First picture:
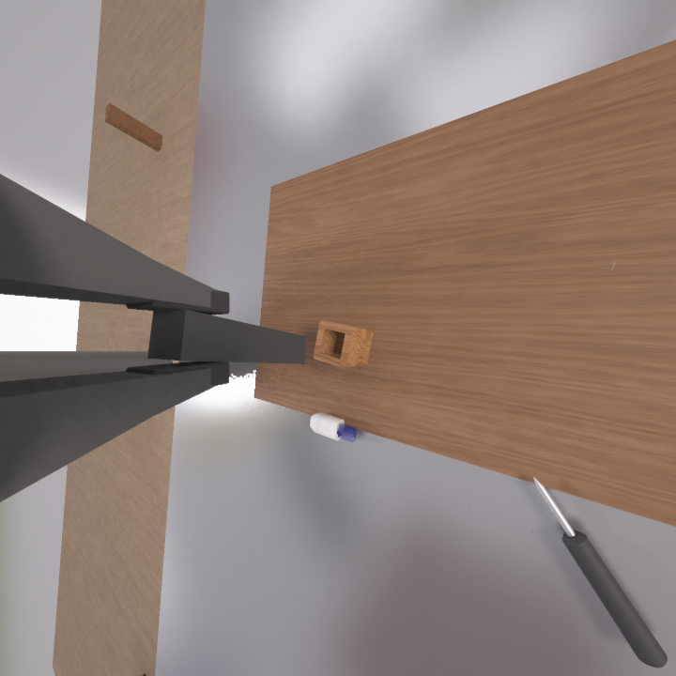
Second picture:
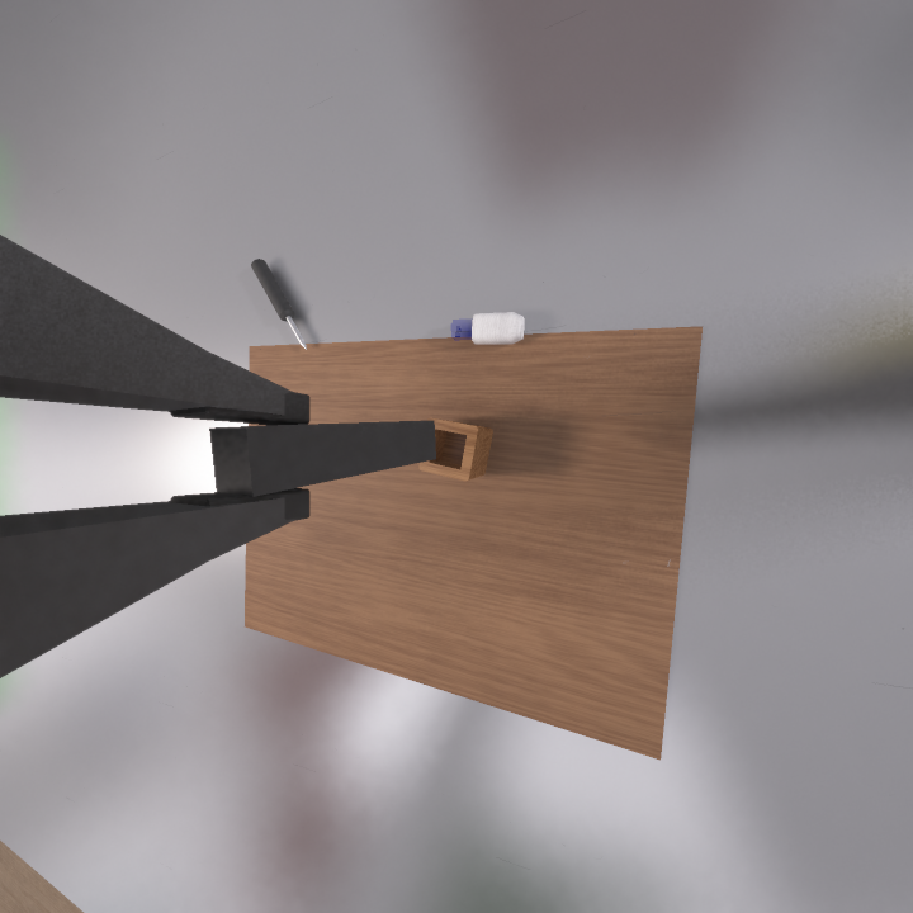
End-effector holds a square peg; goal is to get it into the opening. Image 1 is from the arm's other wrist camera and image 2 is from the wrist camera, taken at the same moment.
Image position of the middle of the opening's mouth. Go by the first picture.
(332, 343)
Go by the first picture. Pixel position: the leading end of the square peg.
(293, 349)
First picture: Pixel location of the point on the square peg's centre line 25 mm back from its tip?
(269, 346)
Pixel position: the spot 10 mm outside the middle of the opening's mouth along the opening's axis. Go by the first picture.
(324, 343)
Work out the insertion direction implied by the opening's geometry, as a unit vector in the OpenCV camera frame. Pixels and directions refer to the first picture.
[0.55, 0.04, 0.83]
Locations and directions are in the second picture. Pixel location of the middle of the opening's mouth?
(447, 449)
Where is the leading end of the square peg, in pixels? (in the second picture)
(419, 440)
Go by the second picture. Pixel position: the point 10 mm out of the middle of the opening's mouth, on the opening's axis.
(441, 449)
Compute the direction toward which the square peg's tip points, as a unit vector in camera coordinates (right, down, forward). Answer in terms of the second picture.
[0.50, -0.11, 0.86]
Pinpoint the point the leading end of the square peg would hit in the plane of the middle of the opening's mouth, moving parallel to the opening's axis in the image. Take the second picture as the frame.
(450, 440)
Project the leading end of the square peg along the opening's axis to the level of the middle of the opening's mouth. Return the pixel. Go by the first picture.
(329, 349)
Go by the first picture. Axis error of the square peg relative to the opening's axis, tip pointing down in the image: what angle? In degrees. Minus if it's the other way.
4
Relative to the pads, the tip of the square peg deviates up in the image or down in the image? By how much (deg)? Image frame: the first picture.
6° down
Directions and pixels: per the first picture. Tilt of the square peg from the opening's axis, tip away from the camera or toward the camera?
Away
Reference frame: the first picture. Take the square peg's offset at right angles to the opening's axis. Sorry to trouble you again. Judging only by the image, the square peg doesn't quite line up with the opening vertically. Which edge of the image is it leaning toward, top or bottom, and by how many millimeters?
Bottom, 5 mm
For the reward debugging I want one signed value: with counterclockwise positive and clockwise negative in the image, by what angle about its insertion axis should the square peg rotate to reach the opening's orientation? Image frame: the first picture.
-12°
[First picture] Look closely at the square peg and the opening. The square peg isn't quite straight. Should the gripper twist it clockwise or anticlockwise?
clockwise
